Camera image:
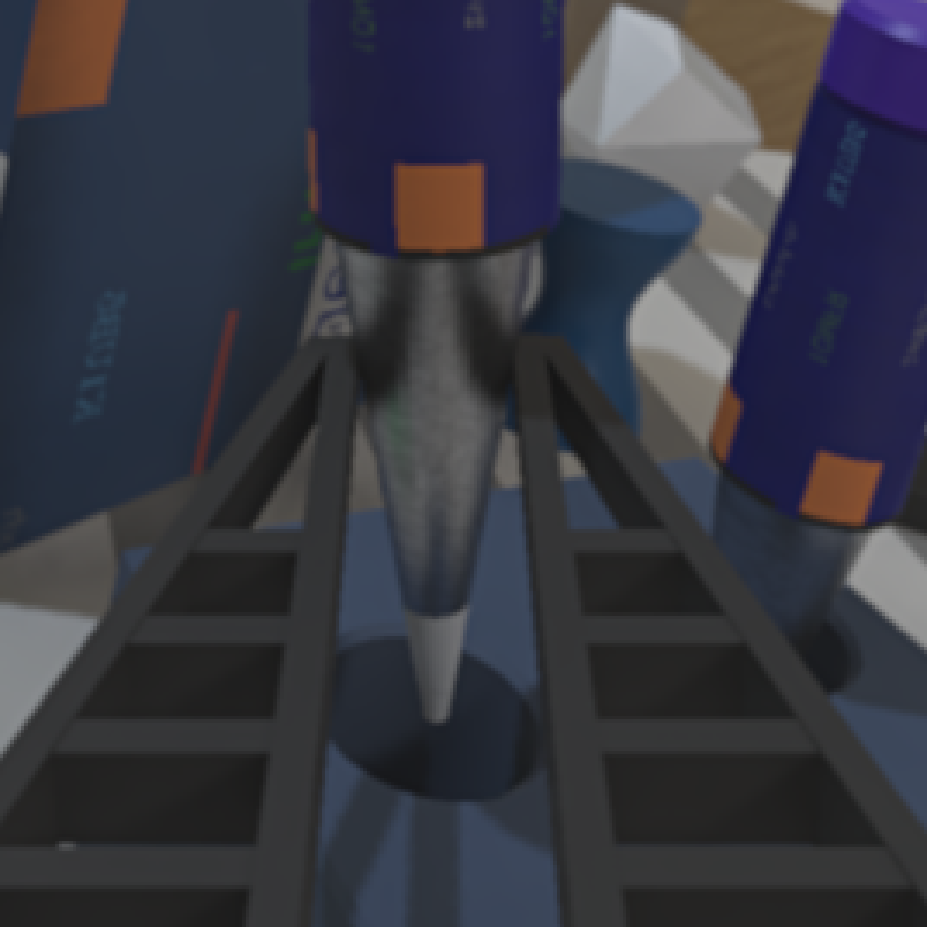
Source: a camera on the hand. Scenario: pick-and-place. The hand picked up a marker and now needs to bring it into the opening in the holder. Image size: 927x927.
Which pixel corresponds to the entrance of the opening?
(430, 705)
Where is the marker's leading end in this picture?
(435, 714)
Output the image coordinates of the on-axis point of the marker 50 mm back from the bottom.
(435, 112)
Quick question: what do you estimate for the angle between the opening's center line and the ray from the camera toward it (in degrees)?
53.0°
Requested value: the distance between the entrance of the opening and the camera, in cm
14.1 cm
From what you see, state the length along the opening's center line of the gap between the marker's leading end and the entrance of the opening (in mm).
1 mm
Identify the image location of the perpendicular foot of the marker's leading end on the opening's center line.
(434, 691)
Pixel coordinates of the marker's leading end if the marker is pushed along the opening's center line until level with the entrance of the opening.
(432, 728)
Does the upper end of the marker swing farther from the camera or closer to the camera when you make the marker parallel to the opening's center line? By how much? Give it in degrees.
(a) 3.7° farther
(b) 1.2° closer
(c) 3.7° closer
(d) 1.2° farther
a
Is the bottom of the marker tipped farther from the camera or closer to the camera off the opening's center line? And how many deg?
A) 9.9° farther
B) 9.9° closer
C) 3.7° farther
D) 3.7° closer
C
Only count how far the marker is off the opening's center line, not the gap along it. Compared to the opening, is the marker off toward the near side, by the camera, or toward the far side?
Toward the near side, 3 mm.
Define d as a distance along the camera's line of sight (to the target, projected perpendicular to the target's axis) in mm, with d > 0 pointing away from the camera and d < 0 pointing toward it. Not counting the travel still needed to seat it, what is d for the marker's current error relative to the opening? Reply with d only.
-3
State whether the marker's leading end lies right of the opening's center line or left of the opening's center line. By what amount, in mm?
Right, 1 mm
